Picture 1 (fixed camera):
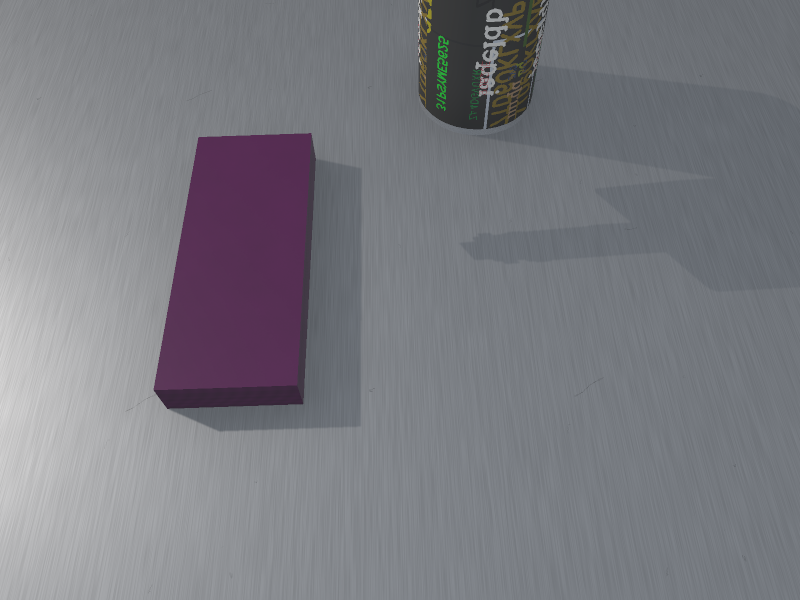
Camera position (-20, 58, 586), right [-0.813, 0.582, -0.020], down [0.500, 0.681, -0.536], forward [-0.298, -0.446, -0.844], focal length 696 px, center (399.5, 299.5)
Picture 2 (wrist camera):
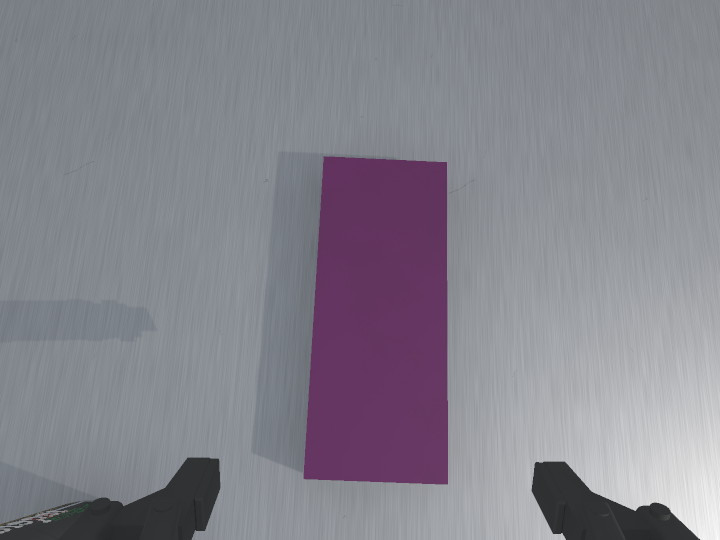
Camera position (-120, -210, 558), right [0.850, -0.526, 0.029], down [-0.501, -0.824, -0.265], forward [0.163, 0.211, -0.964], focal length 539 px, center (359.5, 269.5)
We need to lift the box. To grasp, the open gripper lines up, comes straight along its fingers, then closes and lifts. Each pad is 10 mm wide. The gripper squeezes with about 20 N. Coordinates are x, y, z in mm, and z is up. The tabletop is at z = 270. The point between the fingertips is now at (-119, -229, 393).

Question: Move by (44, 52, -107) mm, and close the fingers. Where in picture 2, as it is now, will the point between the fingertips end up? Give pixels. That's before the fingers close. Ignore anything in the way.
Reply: (383, 312)

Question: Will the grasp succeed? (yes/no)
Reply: yes
